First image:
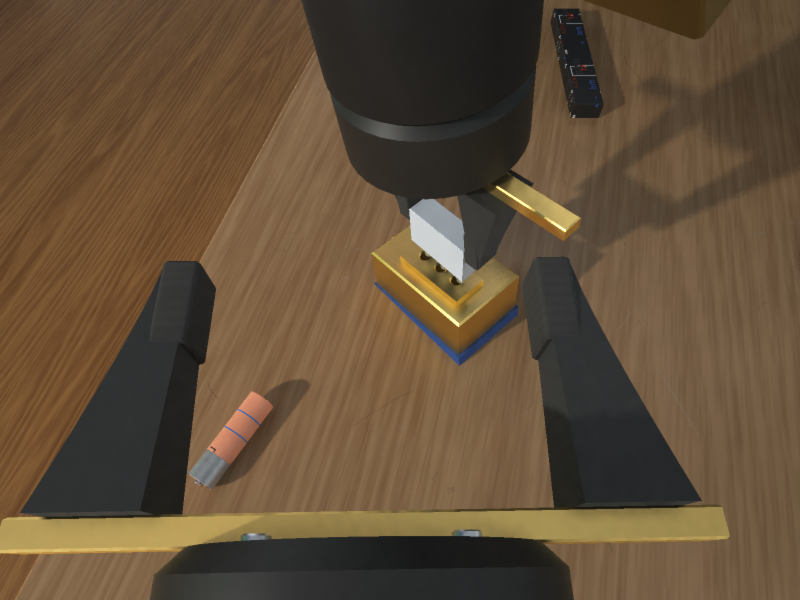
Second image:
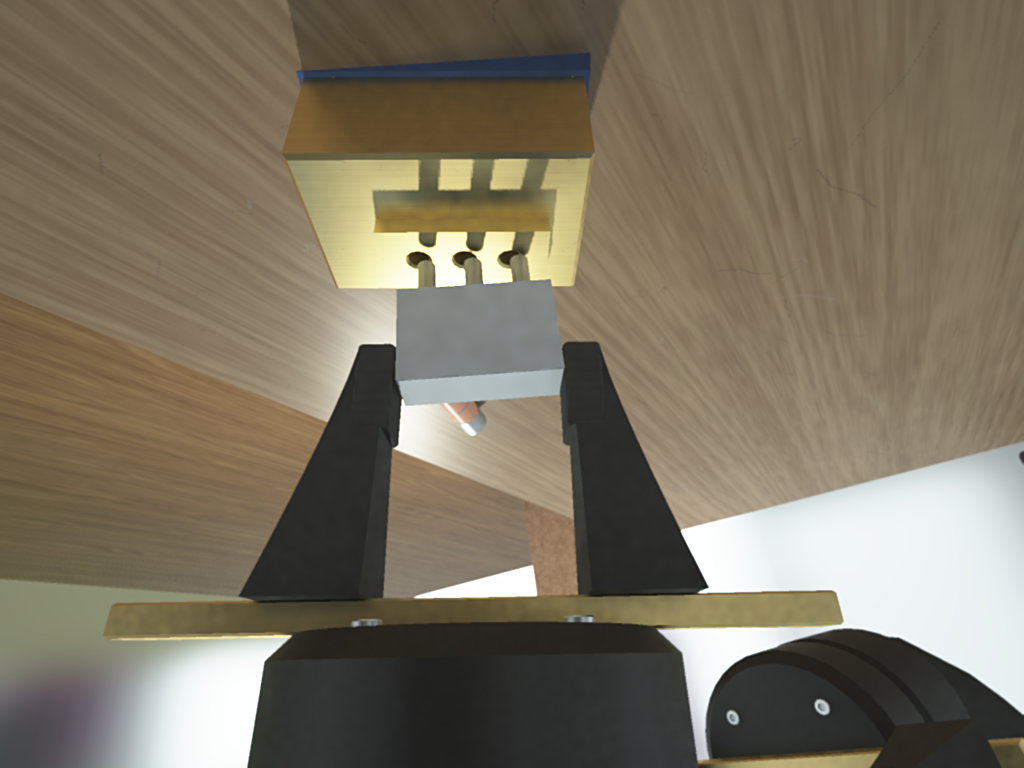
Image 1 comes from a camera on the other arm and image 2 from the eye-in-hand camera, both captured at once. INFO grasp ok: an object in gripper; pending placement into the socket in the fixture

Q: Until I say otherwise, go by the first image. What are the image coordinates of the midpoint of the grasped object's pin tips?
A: (444, 266)

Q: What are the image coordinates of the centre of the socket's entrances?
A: (440, 267)

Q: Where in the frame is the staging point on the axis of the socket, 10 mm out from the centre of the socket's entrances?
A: (440, 255)

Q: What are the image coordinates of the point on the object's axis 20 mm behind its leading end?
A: (445, 243)

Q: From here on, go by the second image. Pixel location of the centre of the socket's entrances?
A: (464, 260)

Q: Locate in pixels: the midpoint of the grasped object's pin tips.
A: (473, 263)

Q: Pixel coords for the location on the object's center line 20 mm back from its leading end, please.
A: (477, 327)

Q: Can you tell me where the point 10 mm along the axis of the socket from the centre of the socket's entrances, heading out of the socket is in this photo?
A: (463, 289)

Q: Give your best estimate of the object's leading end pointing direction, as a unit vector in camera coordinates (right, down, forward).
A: [-0.09, -0.88, 0.47]

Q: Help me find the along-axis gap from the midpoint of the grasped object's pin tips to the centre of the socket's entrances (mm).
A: 2.3

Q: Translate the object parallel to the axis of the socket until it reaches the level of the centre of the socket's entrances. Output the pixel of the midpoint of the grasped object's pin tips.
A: (473, 257)

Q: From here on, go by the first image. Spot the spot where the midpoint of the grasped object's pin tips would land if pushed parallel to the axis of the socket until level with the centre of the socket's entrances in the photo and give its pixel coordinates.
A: (445, 268)

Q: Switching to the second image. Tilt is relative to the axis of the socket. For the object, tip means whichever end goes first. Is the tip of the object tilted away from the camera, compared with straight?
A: No

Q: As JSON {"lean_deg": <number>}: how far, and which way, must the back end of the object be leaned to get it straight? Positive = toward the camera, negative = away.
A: {"lean_deg": 2}

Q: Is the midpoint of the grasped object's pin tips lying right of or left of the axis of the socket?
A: Right

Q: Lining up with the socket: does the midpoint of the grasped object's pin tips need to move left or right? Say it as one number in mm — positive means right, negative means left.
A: -2.2

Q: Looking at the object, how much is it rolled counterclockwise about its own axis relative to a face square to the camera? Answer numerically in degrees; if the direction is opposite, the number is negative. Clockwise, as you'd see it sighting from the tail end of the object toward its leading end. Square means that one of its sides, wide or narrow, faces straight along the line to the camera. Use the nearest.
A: 0

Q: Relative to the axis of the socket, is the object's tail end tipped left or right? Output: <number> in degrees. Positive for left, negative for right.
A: -4

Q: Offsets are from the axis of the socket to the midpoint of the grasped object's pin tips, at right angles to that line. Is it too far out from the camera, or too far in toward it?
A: Too far in toward the camera, 1.3 mm.

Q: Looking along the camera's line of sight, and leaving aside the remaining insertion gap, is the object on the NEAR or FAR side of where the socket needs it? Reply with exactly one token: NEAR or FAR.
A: NEAR

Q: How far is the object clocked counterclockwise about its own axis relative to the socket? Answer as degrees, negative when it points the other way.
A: 0
